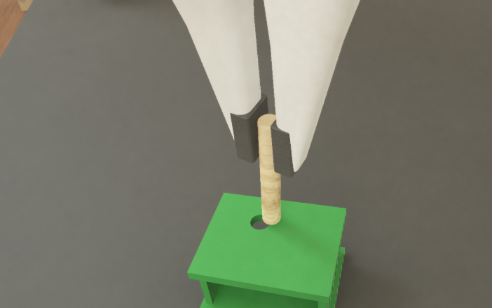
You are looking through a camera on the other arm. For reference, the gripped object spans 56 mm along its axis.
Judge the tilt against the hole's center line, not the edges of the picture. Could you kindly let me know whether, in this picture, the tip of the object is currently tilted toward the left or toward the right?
The tip is tilted toward the left.

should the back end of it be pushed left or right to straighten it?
left

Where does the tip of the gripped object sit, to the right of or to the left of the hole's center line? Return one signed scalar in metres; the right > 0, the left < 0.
+0.005

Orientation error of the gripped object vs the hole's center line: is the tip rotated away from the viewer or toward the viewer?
Away

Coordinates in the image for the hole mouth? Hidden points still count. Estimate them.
(260, 222)

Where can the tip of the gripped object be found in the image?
(271, 217)

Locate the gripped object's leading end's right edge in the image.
(280, 216)

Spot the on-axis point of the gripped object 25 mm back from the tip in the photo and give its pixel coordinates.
(270, 179)

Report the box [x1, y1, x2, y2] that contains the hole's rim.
[250, 214, 270, 229]

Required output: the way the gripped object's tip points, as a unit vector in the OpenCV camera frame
[0.02, 0.64, 0.77]

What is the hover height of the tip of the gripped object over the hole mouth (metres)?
0.002

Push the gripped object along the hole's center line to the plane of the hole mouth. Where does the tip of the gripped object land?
(271, 220)

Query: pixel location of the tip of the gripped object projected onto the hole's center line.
(259, 218)

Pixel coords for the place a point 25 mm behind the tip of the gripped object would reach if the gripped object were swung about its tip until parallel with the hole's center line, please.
(266, 173)
